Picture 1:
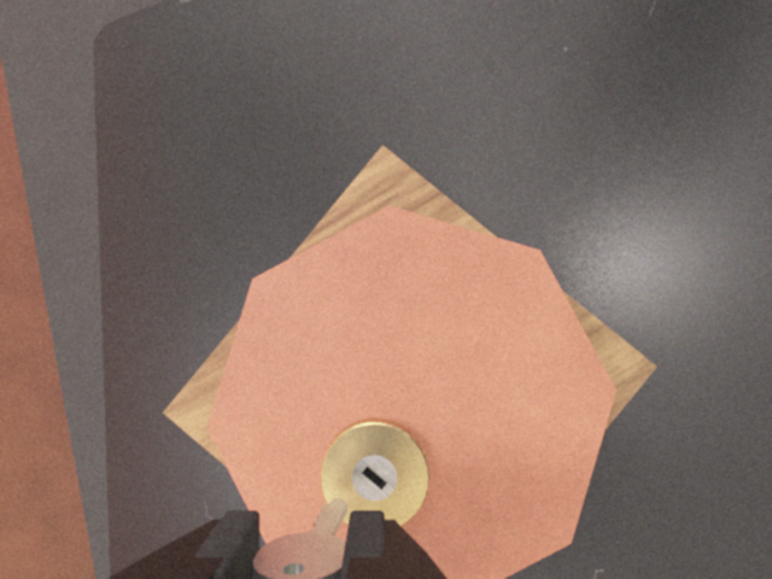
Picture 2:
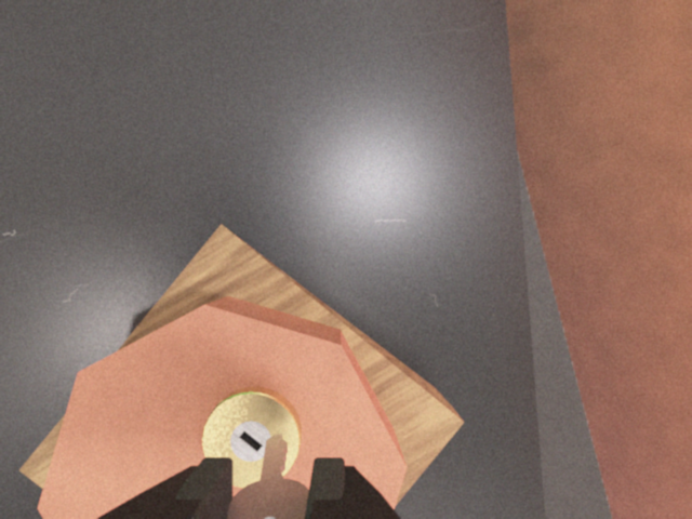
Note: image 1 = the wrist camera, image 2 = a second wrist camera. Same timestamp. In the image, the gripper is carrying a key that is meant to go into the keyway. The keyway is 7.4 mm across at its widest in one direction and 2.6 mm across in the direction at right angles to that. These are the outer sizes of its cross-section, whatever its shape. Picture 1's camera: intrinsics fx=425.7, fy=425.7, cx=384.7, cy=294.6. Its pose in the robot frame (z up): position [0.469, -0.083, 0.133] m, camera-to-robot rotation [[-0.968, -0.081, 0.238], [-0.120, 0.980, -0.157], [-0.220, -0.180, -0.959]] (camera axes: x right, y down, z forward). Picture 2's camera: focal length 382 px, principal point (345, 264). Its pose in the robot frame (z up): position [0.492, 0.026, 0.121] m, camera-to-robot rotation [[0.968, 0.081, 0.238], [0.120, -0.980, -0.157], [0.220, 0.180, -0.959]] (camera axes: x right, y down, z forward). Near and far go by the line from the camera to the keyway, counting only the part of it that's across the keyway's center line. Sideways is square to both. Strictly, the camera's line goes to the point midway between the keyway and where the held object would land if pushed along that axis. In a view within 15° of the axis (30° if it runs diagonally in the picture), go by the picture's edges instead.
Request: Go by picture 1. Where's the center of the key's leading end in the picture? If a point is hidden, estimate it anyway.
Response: (337, 502)
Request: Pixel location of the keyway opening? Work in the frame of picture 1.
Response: (374, 478)
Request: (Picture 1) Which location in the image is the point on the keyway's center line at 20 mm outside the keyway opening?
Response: (370, 512)
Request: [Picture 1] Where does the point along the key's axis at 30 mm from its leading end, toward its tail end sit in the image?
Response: (303, 560)
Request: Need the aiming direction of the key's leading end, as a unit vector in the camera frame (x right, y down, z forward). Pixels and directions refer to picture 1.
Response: [0.12, 0.09, 0.99]
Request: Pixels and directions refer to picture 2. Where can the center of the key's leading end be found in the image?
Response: (278, 437)
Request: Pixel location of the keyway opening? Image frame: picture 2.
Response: (250, 441)
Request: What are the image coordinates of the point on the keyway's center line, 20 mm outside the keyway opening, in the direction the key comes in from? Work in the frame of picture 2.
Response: (233, 478)
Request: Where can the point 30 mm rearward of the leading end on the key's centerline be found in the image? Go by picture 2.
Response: (271, 509)
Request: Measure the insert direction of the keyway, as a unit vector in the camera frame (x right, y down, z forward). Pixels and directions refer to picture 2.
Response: [-0.02, -0.02, 1.00]
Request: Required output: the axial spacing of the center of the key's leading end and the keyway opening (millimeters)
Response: 5.9 mm
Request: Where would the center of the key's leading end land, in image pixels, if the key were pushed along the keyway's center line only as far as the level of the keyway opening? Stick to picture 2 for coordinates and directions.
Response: (281, 428)
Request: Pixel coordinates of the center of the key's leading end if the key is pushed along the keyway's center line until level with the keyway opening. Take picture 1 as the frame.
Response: (340, 492)
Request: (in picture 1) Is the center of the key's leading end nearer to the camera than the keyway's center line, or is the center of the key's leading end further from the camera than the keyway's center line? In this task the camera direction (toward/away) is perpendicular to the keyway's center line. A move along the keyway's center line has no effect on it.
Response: further
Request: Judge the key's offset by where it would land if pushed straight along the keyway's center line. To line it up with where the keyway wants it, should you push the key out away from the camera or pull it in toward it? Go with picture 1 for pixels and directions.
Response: Pull in
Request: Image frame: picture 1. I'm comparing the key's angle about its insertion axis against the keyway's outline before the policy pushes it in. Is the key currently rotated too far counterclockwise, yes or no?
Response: Yes.
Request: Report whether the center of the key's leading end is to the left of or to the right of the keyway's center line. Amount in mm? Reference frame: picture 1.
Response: left, 8.6 mm
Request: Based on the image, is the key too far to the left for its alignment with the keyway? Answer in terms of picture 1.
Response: Yes
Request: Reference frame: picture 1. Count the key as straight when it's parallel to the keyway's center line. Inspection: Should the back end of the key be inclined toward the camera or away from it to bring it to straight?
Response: The back end should be inclined 3° away from the camera.
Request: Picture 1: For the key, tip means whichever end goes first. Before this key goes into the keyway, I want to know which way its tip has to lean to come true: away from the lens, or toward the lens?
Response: Toward the lens
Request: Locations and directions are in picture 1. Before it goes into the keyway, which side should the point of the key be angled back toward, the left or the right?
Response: It should be angled back toward the left.
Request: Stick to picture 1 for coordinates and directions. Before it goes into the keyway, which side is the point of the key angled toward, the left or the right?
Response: It's angled toward the right.
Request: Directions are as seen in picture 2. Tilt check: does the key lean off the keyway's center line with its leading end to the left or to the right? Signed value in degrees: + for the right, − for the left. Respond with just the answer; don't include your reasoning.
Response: -6
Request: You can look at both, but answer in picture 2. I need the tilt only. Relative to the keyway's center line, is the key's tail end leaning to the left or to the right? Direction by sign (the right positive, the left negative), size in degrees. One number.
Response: +6
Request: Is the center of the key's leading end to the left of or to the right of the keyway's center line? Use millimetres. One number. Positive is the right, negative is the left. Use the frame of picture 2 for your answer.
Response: +7.5
